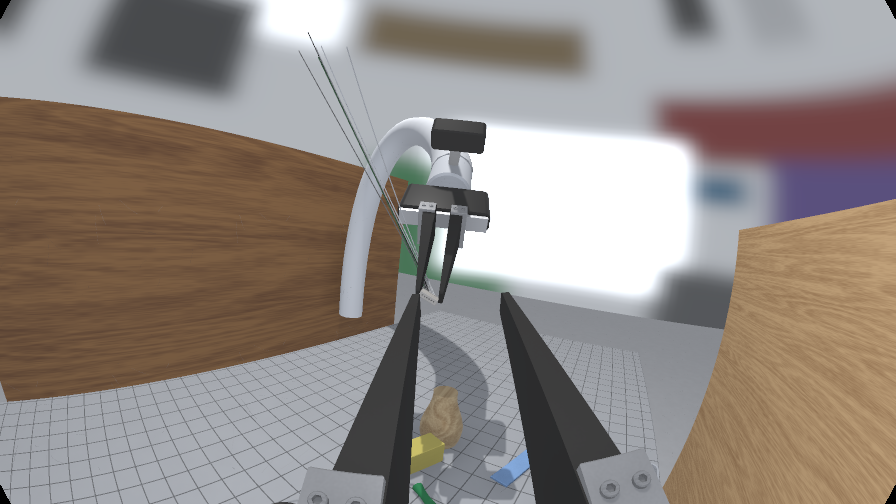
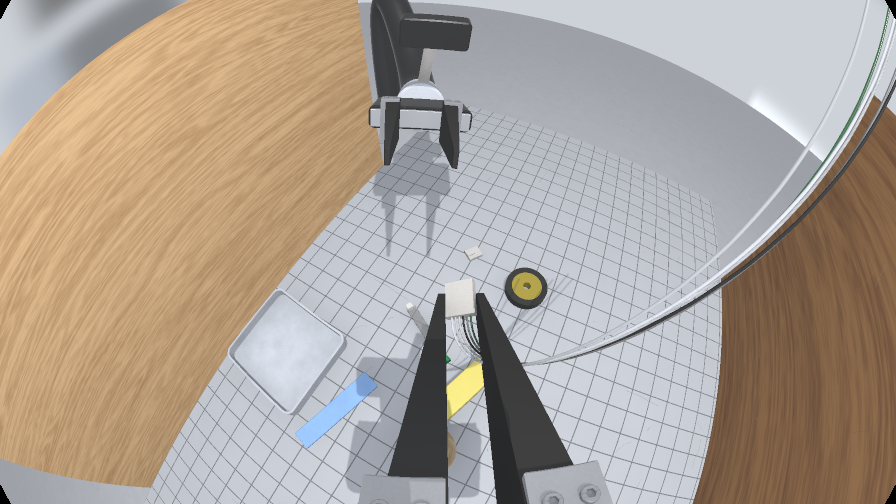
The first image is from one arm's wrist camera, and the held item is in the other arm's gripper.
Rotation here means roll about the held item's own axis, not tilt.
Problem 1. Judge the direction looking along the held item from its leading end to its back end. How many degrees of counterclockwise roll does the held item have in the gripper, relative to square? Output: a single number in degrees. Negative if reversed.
-25
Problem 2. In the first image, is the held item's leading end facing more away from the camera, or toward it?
Toward
